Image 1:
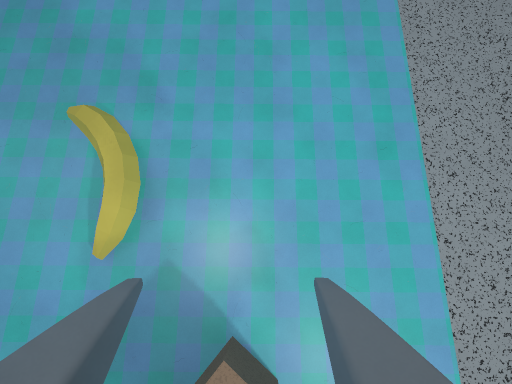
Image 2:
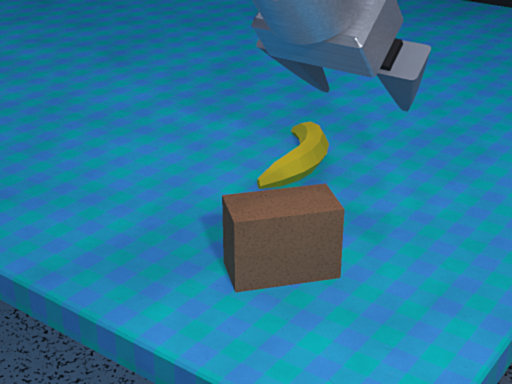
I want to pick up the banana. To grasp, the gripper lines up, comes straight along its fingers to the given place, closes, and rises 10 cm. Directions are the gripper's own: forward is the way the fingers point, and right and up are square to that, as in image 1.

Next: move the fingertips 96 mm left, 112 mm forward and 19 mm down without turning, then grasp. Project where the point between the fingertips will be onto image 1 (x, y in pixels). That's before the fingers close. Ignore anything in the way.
[116, 198]

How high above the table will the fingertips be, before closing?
17 mm

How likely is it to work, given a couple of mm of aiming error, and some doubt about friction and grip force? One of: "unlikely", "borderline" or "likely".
borderline
